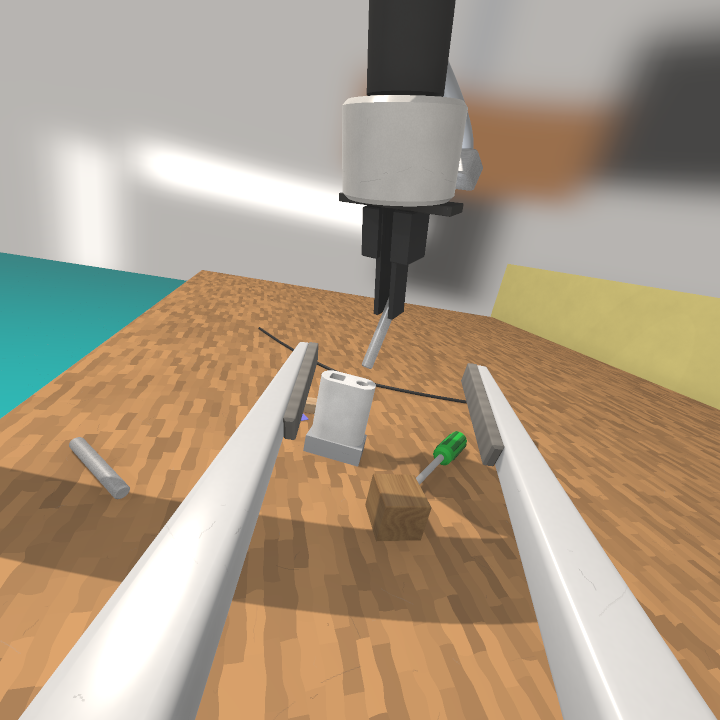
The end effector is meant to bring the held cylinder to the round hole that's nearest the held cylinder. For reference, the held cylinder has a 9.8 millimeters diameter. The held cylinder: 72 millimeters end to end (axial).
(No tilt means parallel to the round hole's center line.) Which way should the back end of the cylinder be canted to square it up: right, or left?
It should be canted left.
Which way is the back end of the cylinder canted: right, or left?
It's canted right.
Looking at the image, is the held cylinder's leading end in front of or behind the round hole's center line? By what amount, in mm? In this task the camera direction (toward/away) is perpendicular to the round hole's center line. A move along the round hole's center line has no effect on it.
Hard to tell from this view: somewhere between 1.0 mm behind and 11.0 mm behind. I'd look again from closer, or from another side.
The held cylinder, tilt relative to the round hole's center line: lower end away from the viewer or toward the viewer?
toward
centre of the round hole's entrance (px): [362, 383]
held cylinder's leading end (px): [366, 367]
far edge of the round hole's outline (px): [363, 381]
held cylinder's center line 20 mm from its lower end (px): [375, 345]
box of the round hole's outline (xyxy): [356, 380, 368, 385]
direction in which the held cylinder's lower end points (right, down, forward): [-0.38, 0.93, 0.03]
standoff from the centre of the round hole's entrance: 14.0 mm
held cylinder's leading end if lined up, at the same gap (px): [365, 368]
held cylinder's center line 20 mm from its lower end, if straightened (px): [371, 345]
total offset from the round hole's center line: 2.7 mm
